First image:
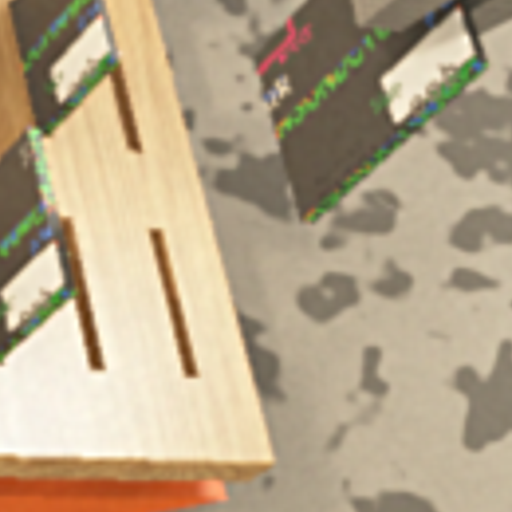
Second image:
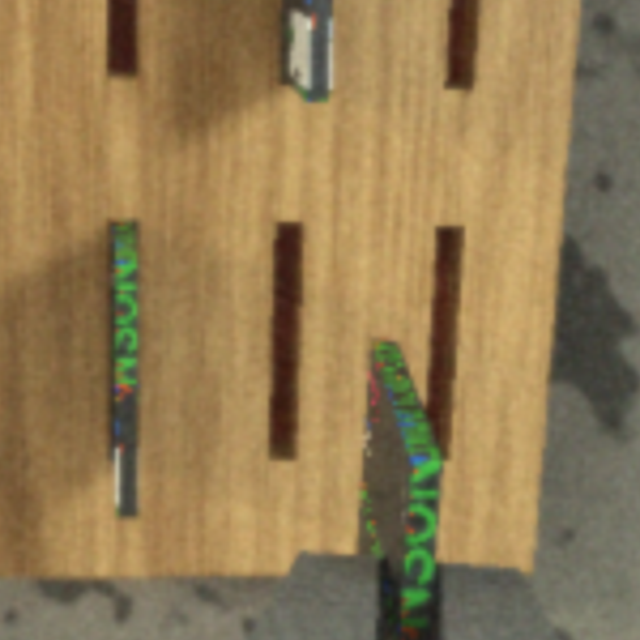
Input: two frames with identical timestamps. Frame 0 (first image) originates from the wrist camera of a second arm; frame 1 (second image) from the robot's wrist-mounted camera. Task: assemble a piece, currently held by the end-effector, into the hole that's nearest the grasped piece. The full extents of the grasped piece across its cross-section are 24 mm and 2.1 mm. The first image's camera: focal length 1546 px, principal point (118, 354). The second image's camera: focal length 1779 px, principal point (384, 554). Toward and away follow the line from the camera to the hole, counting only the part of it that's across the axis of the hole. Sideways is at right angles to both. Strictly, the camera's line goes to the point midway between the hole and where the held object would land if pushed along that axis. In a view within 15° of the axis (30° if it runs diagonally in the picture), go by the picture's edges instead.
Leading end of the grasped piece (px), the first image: (282, 139)
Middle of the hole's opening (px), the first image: (80, 292)
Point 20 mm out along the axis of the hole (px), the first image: (160, 220)
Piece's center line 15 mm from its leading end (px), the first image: (355, 66)
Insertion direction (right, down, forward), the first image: [-0.54, 0.44, 0.72]
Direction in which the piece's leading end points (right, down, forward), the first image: [-0.48, 0.45, 0.76]
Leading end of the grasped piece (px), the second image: (373, 485)
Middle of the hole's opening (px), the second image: (285, 344)
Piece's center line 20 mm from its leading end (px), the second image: (396, 573)
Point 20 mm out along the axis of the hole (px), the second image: (308, 397)
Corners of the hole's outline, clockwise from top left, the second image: (274, 222), (304, 222), (296, 461), (267, 461)
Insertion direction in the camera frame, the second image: [-0.15, -0.35, 0.92]
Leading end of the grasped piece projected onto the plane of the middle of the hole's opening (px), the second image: (312, 355)
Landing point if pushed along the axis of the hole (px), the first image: (98, 300)

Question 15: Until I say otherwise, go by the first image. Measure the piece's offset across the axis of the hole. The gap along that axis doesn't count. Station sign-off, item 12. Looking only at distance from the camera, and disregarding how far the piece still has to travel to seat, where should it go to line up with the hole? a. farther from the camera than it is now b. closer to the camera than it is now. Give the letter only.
b

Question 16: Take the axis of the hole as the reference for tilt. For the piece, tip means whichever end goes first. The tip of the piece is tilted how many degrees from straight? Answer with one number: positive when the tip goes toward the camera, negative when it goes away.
-3°

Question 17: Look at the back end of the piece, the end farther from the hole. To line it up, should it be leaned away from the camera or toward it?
Away

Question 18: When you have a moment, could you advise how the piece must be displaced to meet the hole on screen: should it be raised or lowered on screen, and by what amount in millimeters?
Raised, 2.5 mm

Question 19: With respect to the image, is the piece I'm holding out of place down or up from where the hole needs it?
down

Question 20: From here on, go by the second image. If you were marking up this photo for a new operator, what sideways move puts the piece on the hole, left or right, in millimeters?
Left, 2.1 mm

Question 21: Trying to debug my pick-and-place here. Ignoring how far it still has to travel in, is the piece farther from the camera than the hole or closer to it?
Farther

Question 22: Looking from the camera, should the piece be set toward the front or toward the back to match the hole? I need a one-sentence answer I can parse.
It should be set toward the front.

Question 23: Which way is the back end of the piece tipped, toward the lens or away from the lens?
Toward the lens

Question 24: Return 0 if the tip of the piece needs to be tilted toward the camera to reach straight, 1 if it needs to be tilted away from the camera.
0
